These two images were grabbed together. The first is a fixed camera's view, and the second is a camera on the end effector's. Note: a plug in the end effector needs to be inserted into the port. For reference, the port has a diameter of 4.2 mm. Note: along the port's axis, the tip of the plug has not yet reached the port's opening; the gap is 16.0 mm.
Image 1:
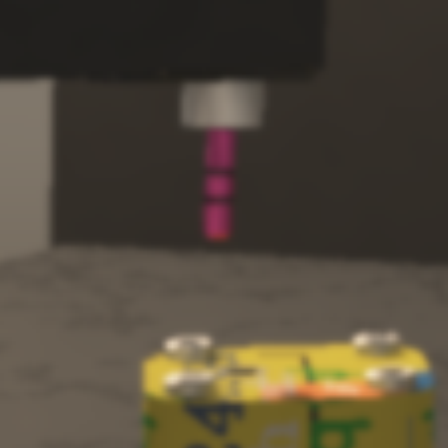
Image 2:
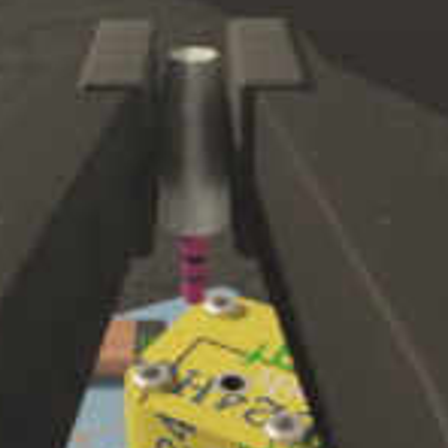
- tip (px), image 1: [217, 236]
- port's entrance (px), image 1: [241, 371]
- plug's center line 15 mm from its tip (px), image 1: [222, 116]
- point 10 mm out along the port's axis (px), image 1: [243, 290]
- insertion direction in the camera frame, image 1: [-0.01, 1.00, -0.05]
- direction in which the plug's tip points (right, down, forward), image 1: [-0.03, 1.00, -0.09]
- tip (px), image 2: [194, 301]
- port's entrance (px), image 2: [232, 383]
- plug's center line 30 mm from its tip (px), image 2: [193, 119]
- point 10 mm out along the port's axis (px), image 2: [234, 333]
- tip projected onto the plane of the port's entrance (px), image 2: [193, 383]
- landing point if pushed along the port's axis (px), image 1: [215, 364]

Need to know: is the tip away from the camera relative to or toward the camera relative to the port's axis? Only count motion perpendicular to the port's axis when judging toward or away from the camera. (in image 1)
away

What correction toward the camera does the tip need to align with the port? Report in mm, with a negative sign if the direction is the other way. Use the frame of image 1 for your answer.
5

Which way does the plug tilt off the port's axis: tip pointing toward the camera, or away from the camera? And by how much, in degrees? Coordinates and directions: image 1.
toward, 2°

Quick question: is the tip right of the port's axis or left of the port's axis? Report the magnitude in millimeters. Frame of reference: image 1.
left, 3 mm

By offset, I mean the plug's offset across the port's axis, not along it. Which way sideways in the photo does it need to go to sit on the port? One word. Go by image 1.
right

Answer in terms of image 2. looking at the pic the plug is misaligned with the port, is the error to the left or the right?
to the left

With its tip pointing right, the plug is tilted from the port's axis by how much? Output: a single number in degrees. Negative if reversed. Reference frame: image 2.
1

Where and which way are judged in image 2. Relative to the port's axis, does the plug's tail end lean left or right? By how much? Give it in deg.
left, 1°
